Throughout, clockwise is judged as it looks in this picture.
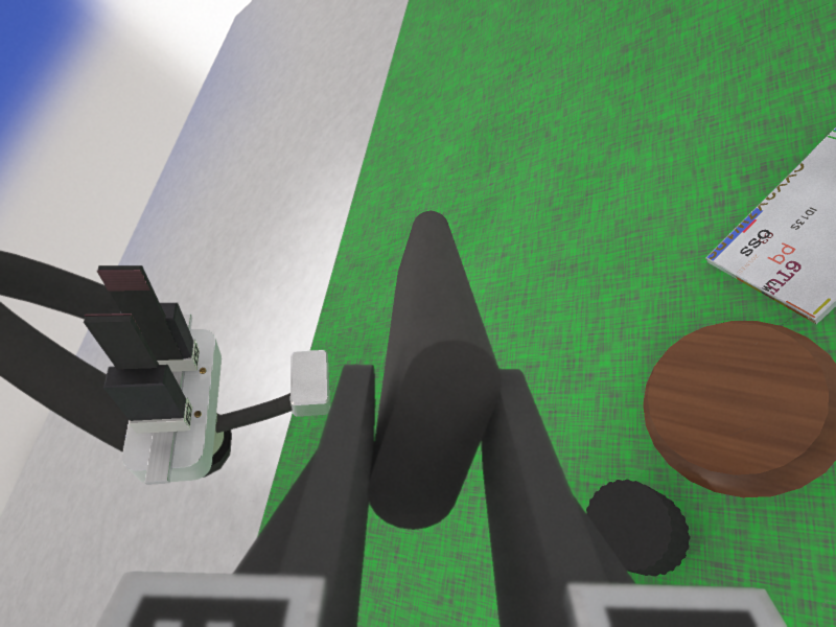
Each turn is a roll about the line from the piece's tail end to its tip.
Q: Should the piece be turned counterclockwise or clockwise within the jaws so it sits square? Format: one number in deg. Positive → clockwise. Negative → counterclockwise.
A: -15.7
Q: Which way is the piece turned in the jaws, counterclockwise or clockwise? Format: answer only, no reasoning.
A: Clockwise
